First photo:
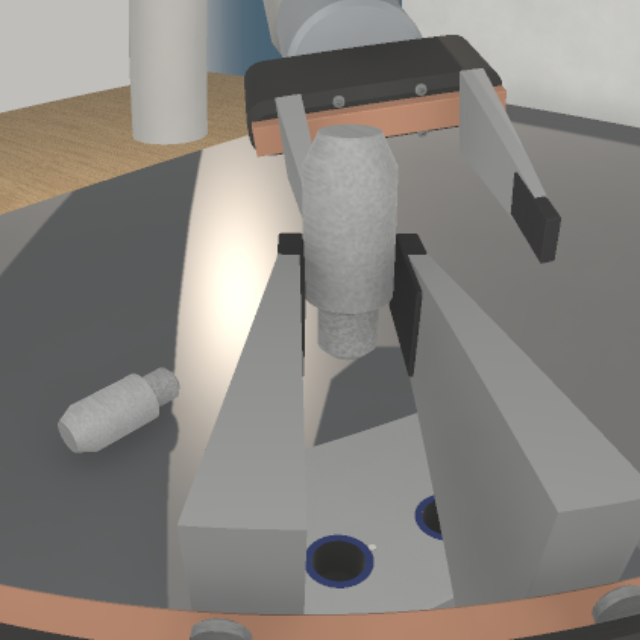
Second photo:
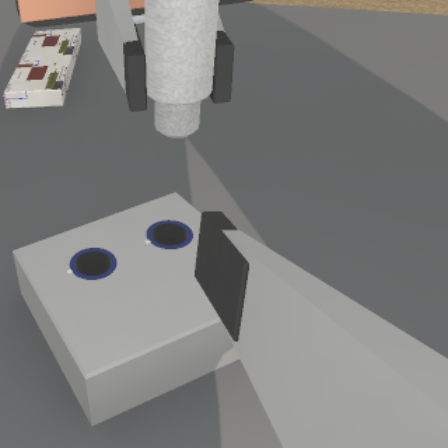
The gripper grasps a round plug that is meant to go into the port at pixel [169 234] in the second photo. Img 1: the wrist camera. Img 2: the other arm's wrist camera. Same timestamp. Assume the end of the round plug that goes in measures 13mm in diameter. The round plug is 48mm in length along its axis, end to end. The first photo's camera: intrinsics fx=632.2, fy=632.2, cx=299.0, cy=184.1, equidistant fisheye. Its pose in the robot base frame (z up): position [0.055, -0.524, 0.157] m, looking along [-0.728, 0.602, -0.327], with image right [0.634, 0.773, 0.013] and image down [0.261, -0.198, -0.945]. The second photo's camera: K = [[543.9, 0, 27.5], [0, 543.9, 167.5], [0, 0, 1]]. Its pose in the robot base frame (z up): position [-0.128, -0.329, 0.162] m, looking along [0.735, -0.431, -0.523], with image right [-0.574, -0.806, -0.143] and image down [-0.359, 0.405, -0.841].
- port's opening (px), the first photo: [338, 560]
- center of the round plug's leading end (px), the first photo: [347, 348]
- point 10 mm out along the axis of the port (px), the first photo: [341, 536]
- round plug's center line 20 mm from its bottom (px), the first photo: [348, 266]
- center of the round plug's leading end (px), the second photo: [176, 130]
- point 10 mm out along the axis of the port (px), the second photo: [169, 213]
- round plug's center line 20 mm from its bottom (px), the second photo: [178, 69]
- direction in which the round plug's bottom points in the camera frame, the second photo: [0.12, 0.83, 0.55]
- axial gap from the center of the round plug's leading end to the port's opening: 54.5 mm
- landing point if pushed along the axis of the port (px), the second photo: [176, 264]
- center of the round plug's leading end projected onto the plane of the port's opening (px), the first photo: [335, 512]
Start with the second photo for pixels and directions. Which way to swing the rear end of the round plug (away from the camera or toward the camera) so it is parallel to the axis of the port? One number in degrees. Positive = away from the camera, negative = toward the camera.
2
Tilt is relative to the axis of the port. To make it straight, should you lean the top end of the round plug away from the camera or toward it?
away
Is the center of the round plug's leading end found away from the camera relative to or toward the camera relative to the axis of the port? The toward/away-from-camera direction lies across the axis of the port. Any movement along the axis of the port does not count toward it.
toward
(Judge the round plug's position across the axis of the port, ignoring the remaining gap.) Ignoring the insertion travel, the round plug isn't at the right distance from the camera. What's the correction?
Move it farther from the camera.
